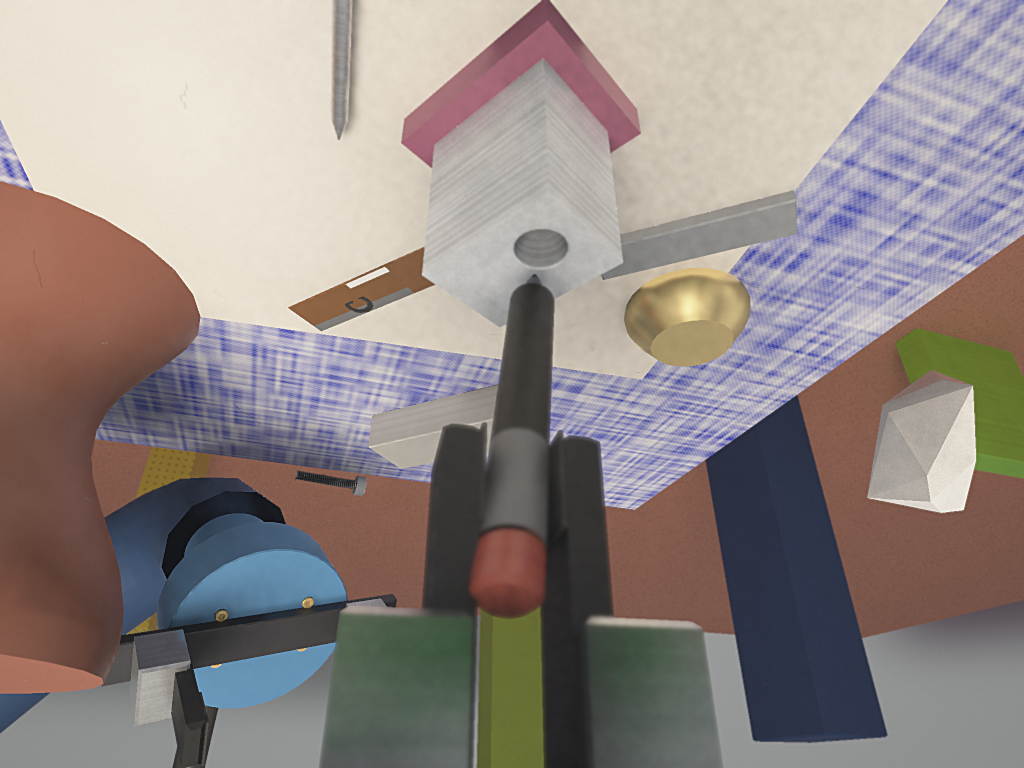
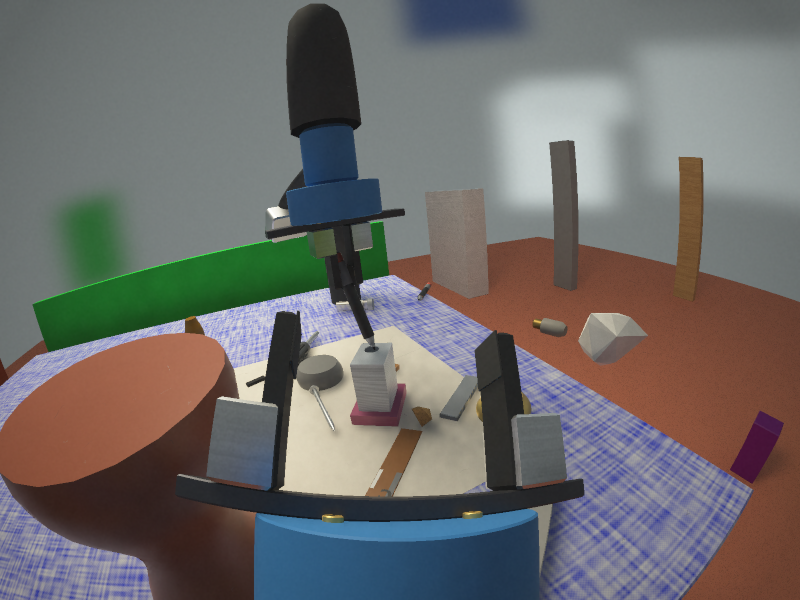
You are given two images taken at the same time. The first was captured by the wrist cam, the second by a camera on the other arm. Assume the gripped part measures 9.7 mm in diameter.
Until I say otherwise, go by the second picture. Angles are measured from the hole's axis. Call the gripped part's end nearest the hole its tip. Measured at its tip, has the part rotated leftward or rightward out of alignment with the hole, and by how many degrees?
Rightward, 14°

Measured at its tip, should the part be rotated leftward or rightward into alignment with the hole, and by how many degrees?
Leftward, 14°

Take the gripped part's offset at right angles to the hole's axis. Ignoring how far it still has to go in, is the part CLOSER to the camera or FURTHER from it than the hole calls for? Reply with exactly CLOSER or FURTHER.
CLOSER

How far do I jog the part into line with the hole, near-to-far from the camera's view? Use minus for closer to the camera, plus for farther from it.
+6.2 mm

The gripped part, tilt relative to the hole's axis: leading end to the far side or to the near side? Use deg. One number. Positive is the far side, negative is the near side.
-15

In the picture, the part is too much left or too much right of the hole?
Too much right

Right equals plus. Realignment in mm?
-2.5 mm

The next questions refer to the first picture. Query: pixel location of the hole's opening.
(540, 250)

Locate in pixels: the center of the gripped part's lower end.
(534, 275)

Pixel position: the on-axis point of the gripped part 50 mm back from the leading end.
(522, 417)

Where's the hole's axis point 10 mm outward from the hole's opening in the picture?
(541, 284)

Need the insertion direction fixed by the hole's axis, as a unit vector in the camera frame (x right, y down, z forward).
[0.00, -0.85, 0.52]

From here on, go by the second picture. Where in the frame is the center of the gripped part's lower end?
(374, 350)

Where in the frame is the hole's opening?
(371, 349)

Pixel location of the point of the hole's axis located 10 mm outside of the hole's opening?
(370, 338)

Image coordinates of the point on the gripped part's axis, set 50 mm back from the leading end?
(351, 294)

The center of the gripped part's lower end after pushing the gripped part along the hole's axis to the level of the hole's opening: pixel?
(375, 351)

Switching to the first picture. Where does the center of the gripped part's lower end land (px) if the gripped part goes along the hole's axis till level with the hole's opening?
(534, 269)

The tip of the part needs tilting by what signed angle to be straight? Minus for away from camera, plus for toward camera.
+21°

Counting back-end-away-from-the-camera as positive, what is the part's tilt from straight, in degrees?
-21 degrees

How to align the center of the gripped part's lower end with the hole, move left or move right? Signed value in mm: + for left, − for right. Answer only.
-1.6

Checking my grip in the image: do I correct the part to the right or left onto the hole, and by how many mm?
Right, 1.6 mm
